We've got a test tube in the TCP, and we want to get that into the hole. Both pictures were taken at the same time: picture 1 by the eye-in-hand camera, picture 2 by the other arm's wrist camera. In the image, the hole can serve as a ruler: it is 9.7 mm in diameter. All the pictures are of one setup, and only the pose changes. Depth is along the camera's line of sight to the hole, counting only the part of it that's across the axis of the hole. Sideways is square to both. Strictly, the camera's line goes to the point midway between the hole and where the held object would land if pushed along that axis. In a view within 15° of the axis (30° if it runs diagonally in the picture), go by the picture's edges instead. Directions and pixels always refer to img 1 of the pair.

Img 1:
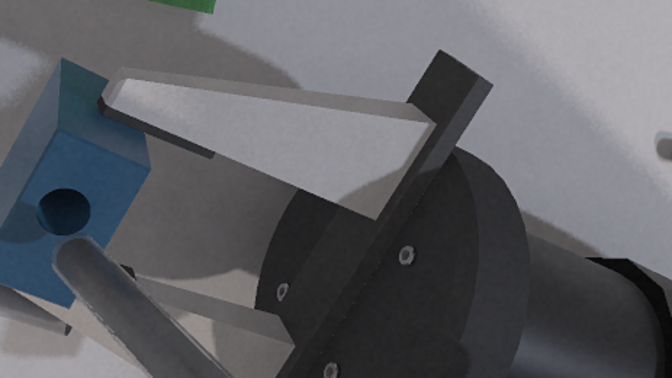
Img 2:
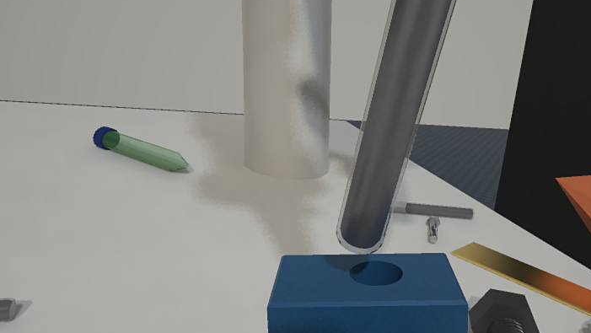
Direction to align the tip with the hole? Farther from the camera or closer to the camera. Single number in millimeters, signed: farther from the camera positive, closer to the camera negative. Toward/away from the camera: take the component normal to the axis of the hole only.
-4.3
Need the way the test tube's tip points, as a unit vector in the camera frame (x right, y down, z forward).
[-0.59, -0.24, 0.77]

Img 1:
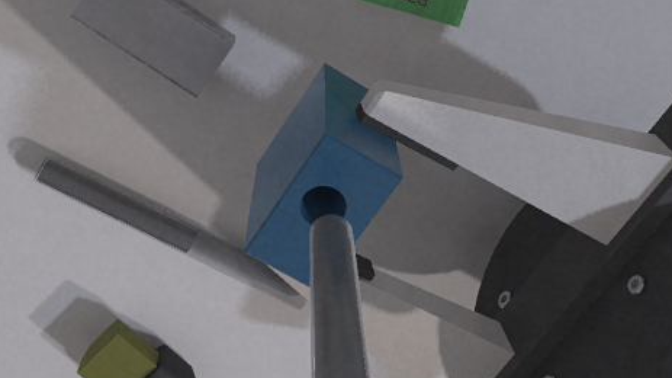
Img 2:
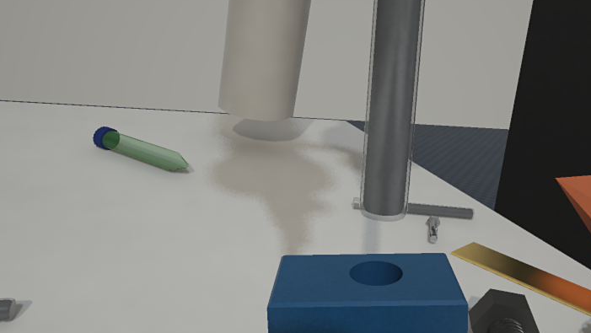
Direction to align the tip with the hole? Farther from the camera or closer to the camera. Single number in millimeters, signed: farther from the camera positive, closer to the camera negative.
0.5
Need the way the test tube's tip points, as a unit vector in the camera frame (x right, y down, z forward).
[-0.02, -0.26, 0.97]

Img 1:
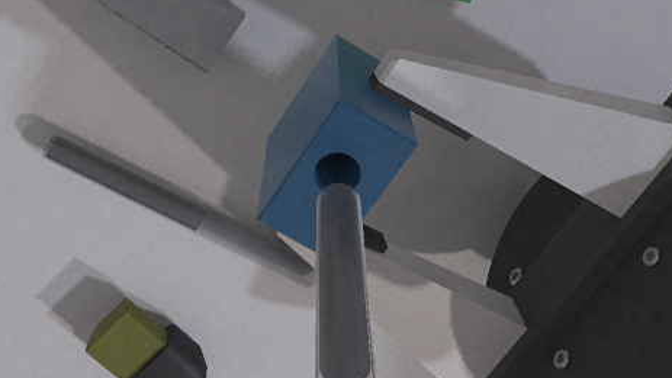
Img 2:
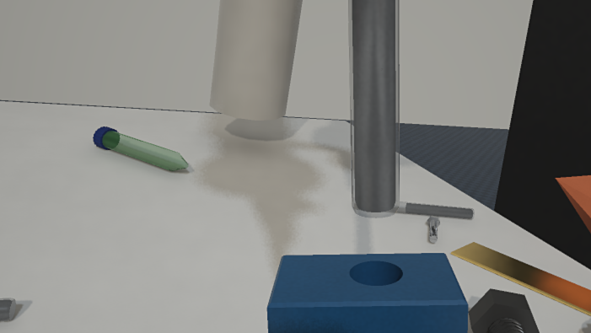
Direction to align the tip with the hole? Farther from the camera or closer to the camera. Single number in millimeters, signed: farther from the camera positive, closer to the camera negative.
0.0
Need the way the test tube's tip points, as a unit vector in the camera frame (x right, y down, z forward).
[0.00, -0.34, 0.94]

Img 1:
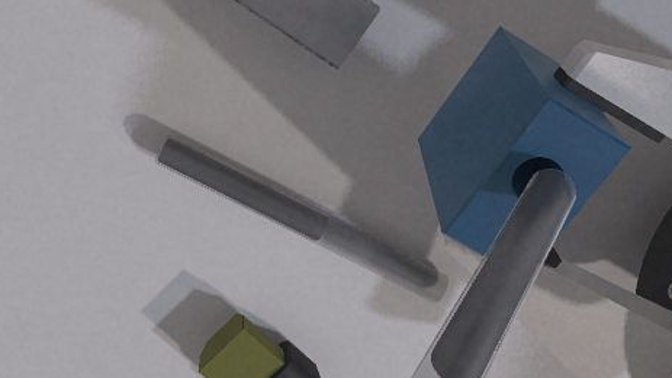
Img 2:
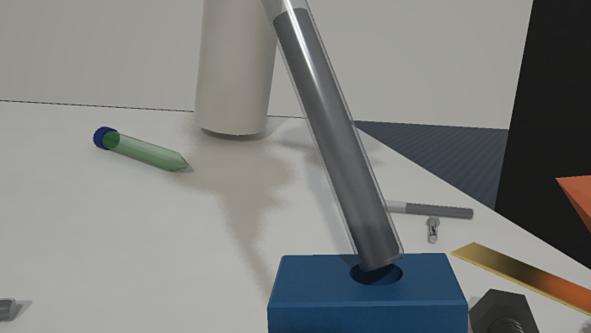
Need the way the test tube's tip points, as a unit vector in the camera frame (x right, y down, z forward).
[0.48, -0.39, 0.79]

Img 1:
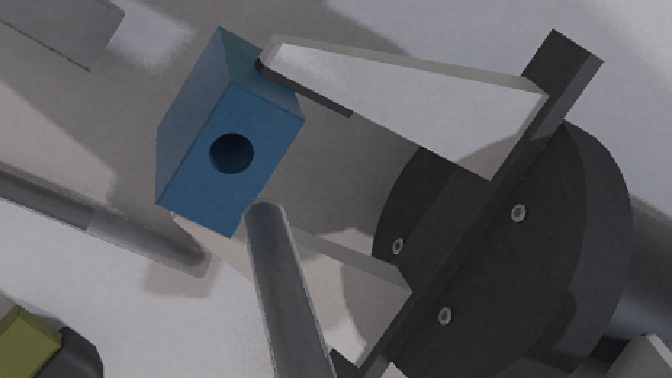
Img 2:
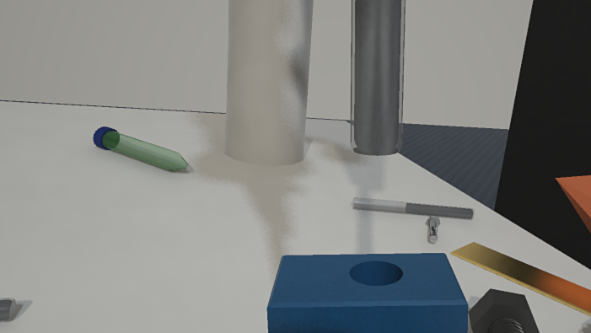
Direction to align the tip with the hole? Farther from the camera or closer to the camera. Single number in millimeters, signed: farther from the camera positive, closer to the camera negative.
-3.4
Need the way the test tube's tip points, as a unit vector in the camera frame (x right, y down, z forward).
[-0.18, -0.31, 0.94]
